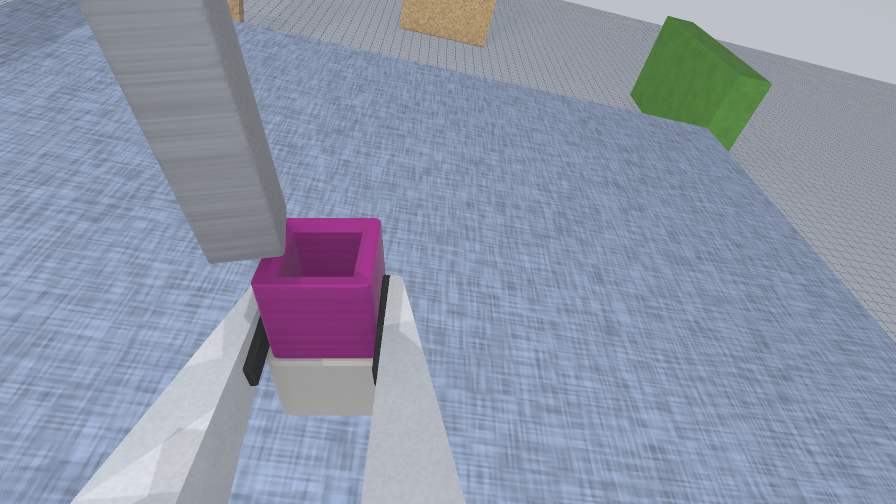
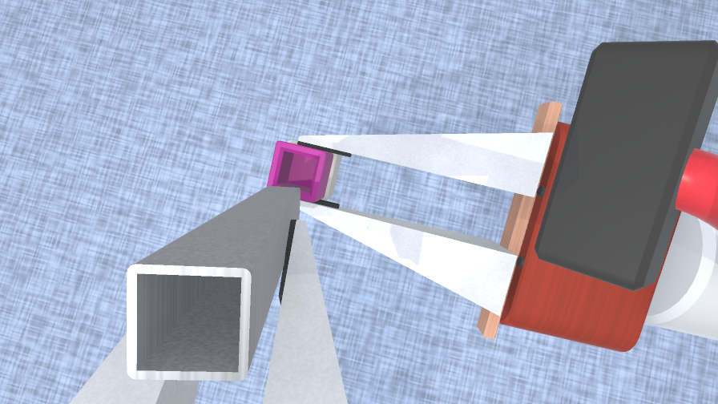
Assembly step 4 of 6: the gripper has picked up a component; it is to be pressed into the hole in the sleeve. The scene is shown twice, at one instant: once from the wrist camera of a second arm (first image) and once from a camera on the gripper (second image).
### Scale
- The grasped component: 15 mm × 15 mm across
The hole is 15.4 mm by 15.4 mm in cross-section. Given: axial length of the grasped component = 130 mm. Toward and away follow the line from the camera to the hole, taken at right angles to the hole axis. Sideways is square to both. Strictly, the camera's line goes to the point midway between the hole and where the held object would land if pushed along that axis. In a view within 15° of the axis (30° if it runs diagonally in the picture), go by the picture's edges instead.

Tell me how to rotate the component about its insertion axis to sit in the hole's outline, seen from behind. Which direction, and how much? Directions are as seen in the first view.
Clockwise, 10 degrees
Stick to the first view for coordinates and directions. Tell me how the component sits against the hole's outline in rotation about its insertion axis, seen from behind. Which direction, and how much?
Counterclockwise, 10 degrees
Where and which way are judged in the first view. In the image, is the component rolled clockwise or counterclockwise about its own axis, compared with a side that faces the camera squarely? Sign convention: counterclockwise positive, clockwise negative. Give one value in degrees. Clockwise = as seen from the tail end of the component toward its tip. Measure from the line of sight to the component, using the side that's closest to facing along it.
-18
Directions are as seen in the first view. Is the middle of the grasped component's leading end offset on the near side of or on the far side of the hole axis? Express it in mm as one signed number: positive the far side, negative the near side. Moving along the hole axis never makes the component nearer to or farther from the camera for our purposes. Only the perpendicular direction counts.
+7.2
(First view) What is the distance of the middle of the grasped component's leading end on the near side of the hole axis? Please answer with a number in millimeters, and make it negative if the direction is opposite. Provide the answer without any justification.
-7.2
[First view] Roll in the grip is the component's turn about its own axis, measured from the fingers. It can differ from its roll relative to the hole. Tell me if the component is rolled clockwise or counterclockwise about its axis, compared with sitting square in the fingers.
Clockwise
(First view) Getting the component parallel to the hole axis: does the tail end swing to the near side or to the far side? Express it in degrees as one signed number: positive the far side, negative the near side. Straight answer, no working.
+10
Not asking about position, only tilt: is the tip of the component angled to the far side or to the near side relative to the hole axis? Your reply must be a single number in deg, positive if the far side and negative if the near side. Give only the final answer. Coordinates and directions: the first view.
+10
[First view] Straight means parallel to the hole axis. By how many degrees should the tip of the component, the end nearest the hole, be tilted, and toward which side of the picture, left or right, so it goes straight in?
3° to the left
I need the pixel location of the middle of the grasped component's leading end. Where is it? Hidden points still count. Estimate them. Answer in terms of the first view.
[249, 233]
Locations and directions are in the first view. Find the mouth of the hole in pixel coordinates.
[320, 248]
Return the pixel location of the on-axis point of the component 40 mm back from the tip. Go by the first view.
[178, 49]
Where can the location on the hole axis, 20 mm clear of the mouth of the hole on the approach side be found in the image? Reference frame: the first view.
[304, 162]
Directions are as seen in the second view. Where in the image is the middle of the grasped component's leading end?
[282, 203]
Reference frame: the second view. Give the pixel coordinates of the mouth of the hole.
[295, 171]
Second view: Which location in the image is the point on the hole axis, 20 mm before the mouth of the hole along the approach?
[283, 172]
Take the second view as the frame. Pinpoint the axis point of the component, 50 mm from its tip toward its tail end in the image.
[268, 221]
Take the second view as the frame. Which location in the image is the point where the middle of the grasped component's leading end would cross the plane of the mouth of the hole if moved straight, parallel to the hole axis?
[284, 203]
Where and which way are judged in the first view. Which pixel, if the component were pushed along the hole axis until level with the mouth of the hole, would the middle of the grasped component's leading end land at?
[251, 242]
